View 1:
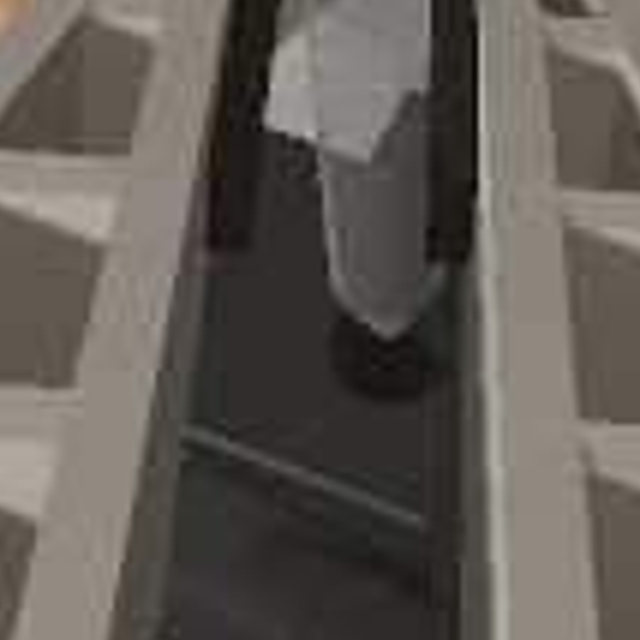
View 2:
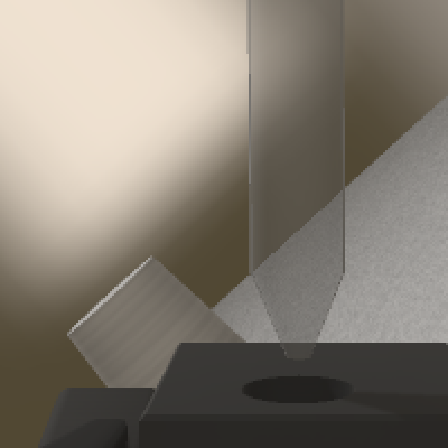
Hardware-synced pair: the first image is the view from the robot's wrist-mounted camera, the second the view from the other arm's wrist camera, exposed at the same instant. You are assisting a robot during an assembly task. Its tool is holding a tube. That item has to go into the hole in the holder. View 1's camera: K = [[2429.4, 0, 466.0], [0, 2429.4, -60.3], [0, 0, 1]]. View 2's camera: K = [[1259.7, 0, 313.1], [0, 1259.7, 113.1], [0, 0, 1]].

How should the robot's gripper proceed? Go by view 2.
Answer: It's lined up and straight, so slide it straight in.
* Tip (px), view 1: [389, 326]
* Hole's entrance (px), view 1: [391, 346]
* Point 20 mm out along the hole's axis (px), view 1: [383, 201]
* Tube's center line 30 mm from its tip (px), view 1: [376, 95]
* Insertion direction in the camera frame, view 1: [0.00, 0.66, 0.75]
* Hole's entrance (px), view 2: [298, 389]
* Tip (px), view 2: [298, 356]
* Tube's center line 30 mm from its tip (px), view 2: [295, 27]
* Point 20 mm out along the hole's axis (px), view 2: [298, 170]
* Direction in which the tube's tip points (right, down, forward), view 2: [0.01, 1.00, 0.03]
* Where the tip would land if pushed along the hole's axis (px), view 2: [298, 388]
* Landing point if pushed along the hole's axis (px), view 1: [390, 346]
